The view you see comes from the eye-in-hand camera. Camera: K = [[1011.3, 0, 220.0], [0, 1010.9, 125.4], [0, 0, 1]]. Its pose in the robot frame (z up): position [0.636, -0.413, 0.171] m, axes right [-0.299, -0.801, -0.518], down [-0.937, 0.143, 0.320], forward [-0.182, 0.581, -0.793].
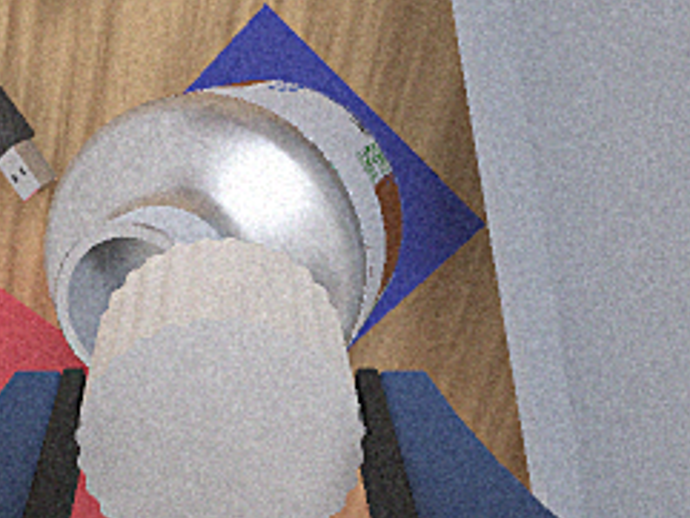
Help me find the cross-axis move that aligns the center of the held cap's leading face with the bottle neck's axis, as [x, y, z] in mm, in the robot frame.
[4.3, 17.2, 4.2]
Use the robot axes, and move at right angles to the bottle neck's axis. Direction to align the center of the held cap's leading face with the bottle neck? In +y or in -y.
+y
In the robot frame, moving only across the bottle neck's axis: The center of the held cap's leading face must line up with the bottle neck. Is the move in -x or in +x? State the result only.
+x
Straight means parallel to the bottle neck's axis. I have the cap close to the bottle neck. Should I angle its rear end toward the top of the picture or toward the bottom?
Top
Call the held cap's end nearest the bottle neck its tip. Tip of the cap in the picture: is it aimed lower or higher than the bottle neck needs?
higher
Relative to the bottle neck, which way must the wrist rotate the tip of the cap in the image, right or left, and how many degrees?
Right, 18 degrees
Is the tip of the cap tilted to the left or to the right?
The tip is tilted to the left.
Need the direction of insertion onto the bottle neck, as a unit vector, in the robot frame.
[-0.17, 0.27, -0.95]
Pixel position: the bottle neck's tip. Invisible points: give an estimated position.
[130, 306]
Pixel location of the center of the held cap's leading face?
[220, 350]
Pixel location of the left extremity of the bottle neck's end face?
[56, 298]
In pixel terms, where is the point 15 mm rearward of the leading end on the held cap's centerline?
[220, 424]
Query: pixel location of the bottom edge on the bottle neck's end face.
[130, 385]
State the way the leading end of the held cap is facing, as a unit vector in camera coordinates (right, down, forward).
[0.00, -0.30, 0.95]
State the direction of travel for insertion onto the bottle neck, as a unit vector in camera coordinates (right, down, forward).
[0.32, -0.10, 0.94]
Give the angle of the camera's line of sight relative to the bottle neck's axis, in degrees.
29°
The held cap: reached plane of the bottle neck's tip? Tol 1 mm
No
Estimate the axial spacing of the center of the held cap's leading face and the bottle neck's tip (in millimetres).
15 mm
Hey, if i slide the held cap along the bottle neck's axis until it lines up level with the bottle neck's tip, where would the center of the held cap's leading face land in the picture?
[256, 315]
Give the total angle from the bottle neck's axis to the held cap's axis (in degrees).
22°
